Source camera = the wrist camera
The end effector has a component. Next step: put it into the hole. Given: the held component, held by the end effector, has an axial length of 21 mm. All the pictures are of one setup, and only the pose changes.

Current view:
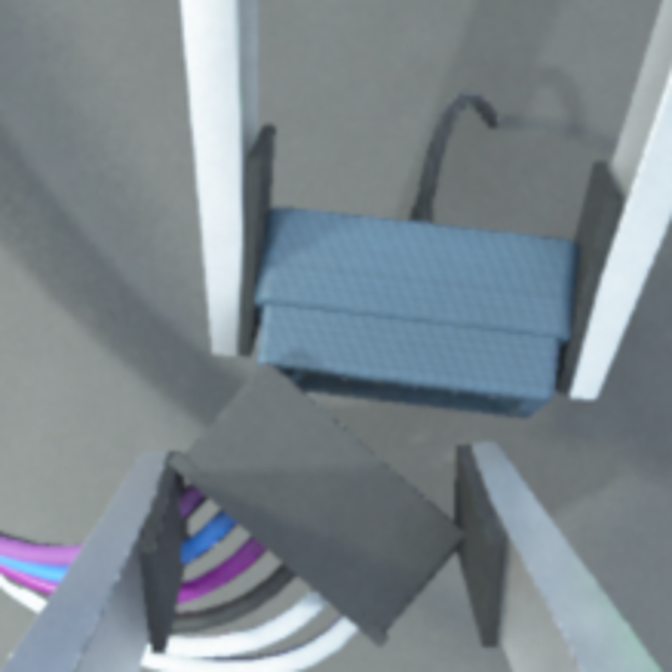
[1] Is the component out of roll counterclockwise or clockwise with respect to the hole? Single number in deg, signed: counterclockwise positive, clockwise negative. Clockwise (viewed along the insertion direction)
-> -1
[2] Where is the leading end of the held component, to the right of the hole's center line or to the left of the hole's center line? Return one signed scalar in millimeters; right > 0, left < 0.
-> -4
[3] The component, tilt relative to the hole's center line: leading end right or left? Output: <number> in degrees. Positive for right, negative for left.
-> 34
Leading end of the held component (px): (365, 451)
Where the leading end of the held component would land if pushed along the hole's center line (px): (374, 379)

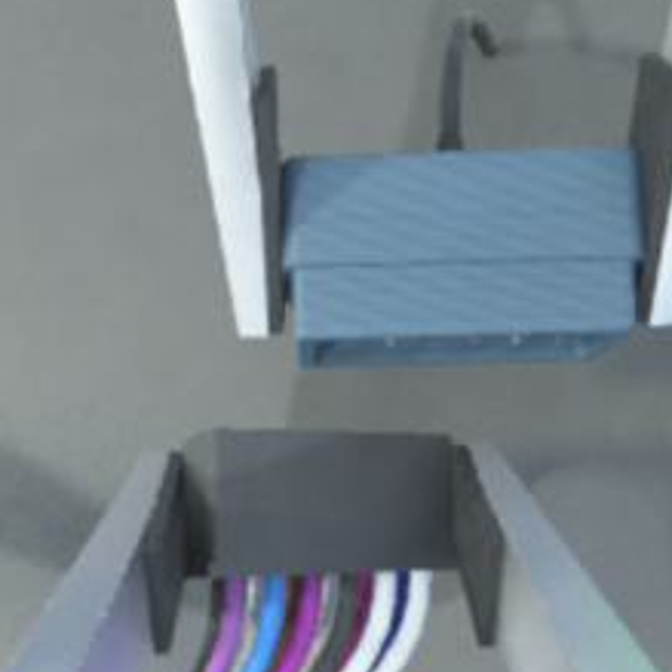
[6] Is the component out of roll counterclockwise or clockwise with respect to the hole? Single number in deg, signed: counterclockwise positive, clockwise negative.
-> -24
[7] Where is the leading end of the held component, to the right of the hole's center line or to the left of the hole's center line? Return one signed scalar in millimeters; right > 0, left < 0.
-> -20
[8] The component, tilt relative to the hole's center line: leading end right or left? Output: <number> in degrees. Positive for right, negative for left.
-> -1
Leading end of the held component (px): (318, 438)
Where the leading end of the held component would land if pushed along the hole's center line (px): (316, 369)

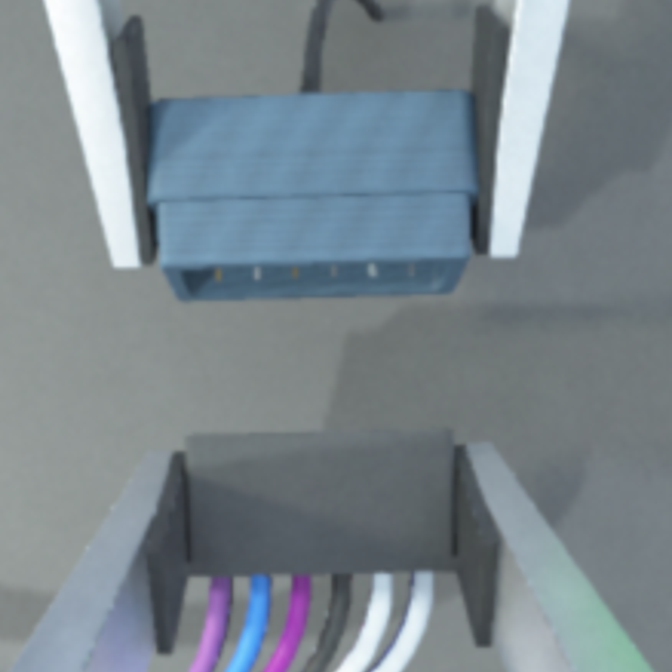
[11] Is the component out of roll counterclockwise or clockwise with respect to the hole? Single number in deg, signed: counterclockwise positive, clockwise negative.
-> 0
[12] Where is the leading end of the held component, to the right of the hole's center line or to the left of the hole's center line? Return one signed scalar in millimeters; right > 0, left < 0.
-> 0
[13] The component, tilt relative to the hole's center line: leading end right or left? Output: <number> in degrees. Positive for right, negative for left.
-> 0
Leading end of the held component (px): (318, 438)
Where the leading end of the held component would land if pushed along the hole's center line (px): (314, 280)

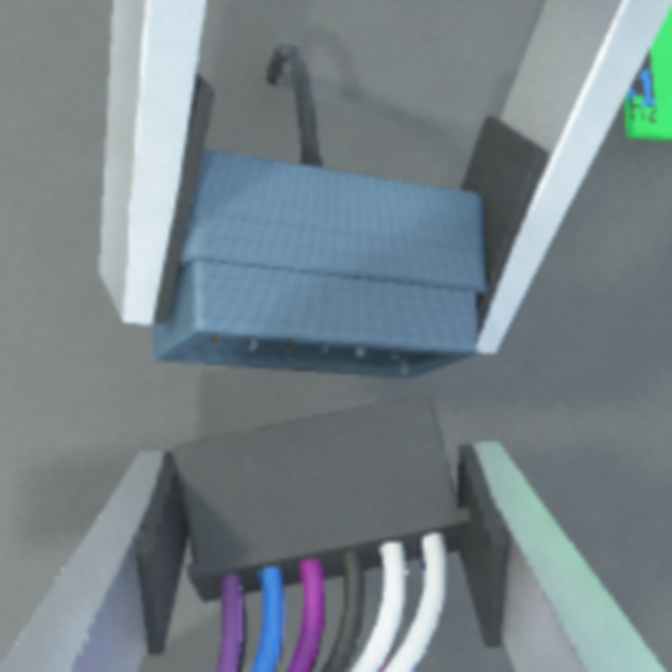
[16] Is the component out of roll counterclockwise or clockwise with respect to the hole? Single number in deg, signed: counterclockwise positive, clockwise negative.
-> 26
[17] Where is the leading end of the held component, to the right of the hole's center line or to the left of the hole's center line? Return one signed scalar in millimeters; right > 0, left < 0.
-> -2
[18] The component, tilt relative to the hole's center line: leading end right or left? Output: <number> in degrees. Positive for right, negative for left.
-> -10
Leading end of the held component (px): (304, 437)
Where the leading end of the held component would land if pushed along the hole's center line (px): (302, 365)

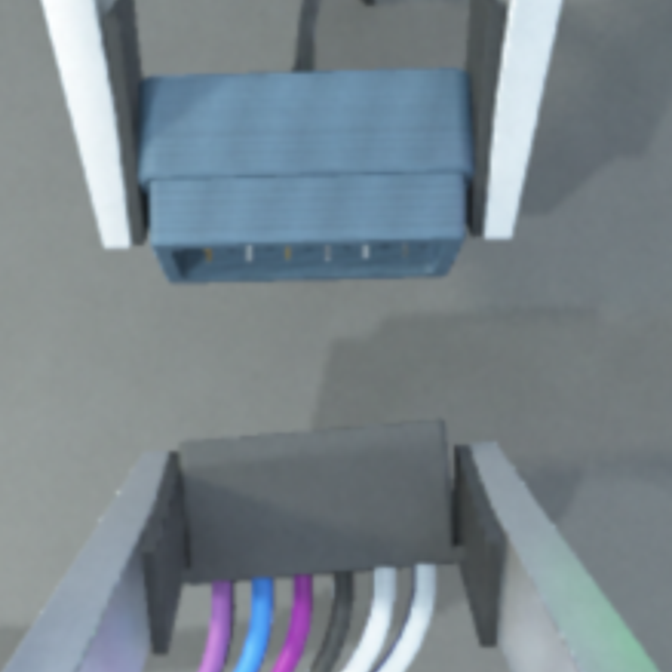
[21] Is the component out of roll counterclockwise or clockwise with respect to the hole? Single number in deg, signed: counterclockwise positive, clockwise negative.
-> 1
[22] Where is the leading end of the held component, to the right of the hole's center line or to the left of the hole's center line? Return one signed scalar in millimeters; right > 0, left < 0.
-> 0
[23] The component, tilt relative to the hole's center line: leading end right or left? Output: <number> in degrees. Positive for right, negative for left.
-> -3
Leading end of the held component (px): (311, 437)
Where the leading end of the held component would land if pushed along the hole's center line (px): (307, 266)

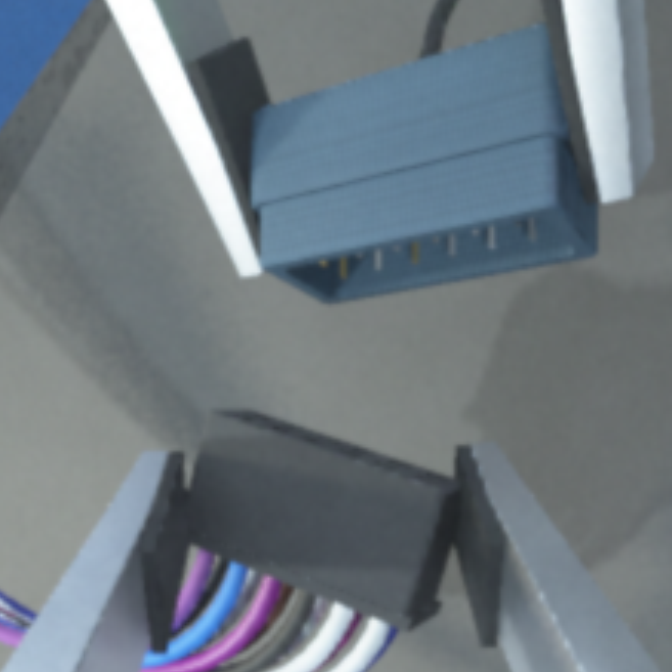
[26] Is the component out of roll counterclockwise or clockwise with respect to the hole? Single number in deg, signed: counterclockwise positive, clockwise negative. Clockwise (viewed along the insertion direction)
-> -9
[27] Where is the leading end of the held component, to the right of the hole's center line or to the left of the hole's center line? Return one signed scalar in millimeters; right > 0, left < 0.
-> -12
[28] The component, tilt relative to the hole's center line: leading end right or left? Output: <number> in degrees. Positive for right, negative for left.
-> 16
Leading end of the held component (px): (339, 446)
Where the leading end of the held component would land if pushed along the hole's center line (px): (340, 281)

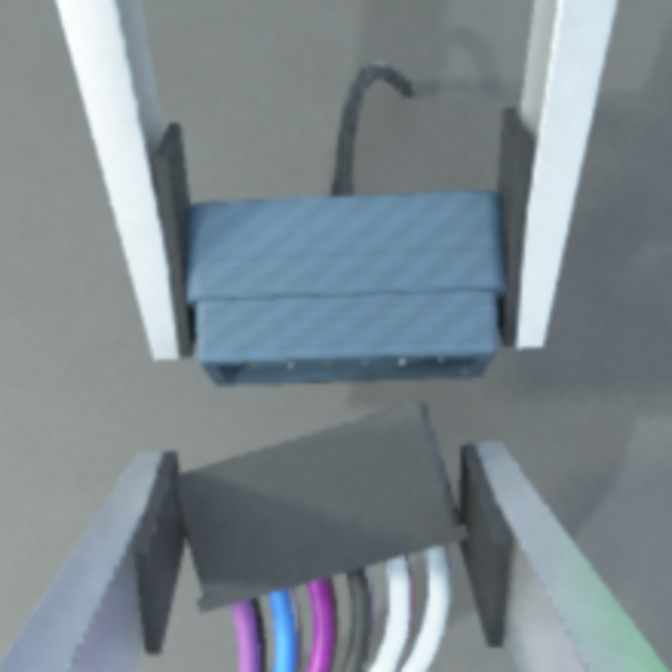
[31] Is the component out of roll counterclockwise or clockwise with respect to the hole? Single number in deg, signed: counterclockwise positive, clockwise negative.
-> 7
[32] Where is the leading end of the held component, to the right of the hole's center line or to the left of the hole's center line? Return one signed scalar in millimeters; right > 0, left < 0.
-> -8
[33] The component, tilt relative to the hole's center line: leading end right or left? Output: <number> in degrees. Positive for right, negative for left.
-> -15
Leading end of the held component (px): (300, 441)
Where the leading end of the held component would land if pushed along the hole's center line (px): (298, 362)

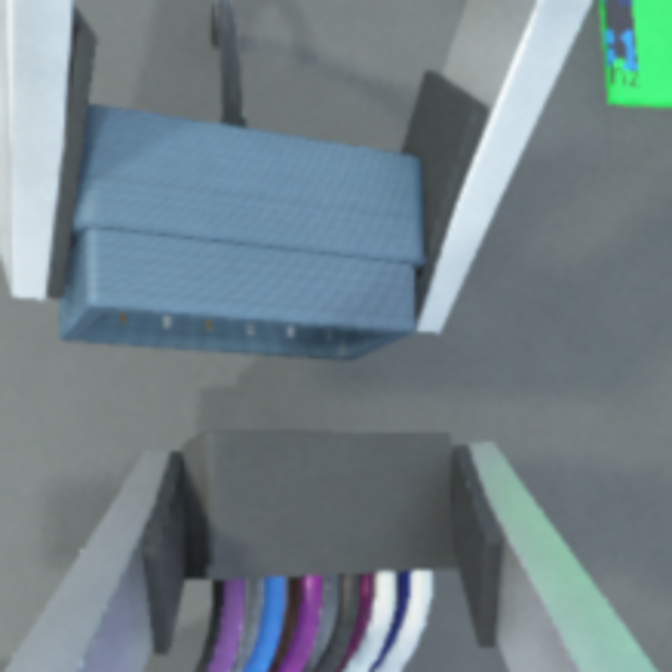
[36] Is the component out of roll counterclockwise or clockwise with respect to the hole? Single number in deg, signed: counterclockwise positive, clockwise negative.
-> 2
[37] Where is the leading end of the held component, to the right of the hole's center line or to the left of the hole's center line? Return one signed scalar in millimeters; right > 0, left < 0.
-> 11
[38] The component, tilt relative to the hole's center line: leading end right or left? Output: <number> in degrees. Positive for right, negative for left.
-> -1
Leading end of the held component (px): (317, 438)
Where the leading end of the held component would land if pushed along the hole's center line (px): (315, 360)
